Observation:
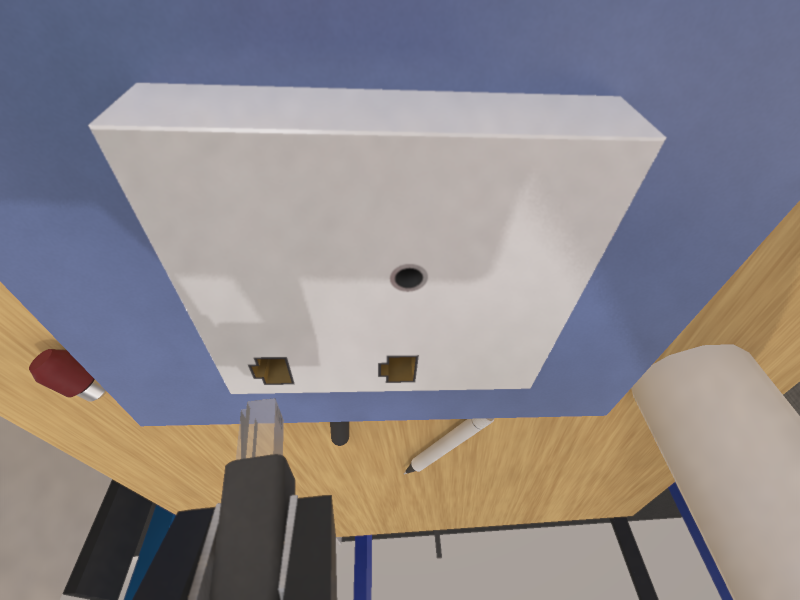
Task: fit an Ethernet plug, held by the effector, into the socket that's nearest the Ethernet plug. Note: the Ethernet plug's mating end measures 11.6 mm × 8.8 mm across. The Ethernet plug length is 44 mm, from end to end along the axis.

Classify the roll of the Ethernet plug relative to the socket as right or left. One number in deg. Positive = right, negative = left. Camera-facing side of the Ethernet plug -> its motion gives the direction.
0

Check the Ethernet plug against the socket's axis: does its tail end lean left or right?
right

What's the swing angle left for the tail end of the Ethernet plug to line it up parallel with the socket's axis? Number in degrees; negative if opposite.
7
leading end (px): [266, 410]
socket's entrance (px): [275, 371]
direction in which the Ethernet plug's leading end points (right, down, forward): [-0.17, -0.73, 0.66]
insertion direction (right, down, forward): [-0.04, -0.73, 0.68]
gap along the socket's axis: 12.0 mm
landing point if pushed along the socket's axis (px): [274, 369]
